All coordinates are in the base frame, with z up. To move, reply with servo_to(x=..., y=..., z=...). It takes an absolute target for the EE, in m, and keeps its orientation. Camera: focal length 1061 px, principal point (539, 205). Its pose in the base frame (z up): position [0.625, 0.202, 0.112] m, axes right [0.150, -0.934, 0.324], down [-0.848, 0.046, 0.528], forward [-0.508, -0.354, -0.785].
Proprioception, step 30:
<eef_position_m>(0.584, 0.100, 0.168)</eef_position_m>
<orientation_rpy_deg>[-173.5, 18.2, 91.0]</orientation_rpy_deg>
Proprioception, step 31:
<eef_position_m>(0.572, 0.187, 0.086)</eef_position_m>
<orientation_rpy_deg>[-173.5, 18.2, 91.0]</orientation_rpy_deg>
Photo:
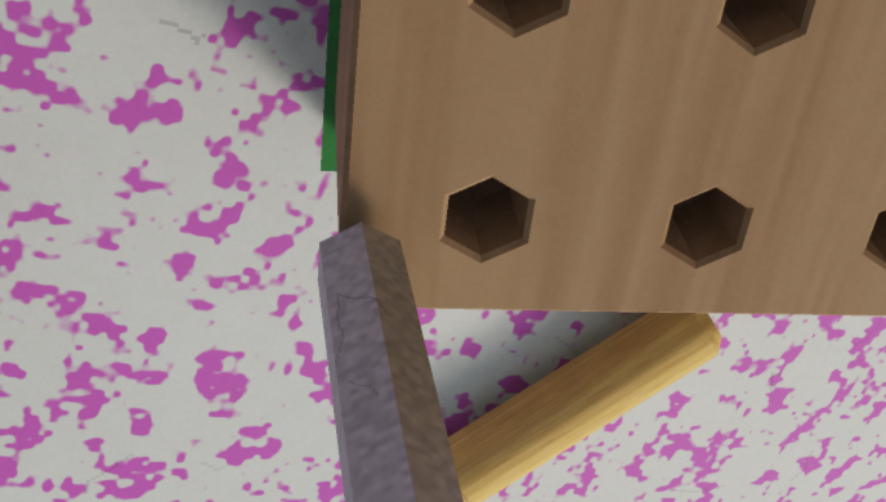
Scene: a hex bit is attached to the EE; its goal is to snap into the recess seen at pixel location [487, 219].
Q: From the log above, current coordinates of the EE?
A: (0.572, 0.187, 0.086)
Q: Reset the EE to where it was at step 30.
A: servo_to(x=0.584, y=0.100, z=0.168)
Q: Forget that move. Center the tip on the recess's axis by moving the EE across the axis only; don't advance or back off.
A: servo_to(x=0.576, y=0.175, z=0.088)
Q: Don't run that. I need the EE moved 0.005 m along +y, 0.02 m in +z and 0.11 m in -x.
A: servo_to(x=0.462, y=0.192, z=0.106)
